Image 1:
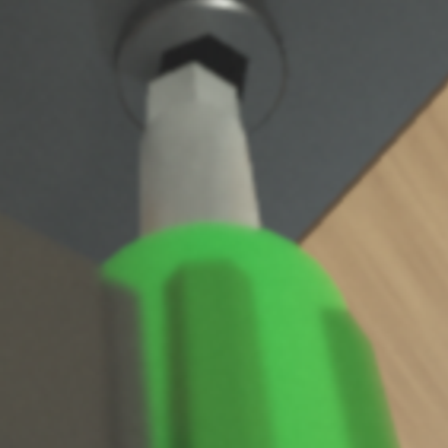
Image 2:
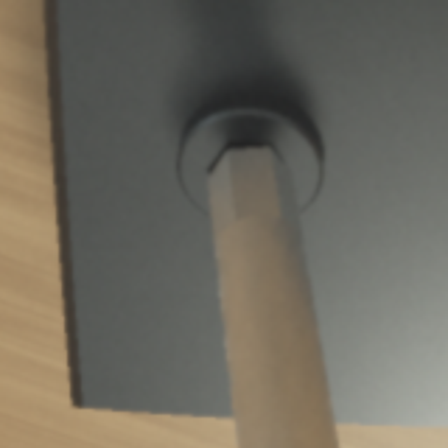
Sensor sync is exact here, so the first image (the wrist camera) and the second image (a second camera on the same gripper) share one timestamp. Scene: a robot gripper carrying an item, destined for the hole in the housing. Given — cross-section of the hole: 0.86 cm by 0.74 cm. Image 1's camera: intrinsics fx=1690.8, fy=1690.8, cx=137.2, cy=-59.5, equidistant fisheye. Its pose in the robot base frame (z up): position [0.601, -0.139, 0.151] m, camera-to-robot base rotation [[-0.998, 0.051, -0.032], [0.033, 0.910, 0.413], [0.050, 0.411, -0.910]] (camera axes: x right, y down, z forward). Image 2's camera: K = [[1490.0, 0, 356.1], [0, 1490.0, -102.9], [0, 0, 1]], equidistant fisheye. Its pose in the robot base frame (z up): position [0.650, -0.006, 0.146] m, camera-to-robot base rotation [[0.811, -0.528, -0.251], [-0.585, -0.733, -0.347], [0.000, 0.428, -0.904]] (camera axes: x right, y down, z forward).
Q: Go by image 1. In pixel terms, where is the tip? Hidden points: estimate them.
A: [189, 107]

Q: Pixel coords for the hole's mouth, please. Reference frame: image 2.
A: [249, 172]

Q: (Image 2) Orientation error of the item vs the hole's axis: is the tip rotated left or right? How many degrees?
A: Left, 9°

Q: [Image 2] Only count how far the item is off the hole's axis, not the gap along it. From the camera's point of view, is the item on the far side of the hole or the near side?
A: The near side

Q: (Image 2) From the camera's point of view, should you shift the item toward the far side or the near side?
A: The far side

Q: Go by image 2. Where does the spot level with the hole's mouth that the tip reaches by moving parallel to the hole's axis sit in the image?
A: [251, 156]

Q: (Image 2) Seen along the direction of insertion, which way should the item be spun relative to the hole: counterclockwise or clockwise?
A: It should be spun clockwise.

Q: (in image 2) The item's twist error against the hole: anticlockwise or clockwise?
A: The twist error is anticlockwise.

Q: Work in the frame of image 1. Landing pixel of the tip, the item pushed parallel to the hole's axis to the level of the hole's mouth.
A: [187, 92]

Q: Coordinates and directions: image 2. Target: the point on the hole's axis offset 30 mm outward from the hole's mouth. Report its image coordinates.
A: [228, 384]

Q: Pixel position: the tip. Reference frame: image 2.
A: [249, 172]

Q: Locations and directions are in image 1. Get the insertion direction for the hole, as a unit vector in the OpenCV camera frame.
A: [-0.05, -0.41, 0.91]

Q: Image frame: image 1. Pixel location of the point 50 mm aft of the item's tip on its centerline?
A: [214, 402]

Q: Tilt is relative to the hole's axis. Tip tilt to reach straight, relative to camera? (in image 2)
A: 6° away from the camera.

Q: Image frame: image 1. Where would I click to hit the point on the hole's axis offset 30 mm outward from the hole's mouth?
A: [238, 287]

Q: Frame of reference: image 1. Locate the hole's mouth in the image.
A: [202, 77]

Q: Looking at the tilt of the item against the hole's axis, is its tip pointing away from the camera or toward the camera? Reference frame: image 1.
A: Away

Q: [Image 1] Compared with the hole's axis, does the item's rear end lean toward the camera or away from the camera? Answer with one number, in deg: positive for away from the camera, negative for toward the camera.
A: -11
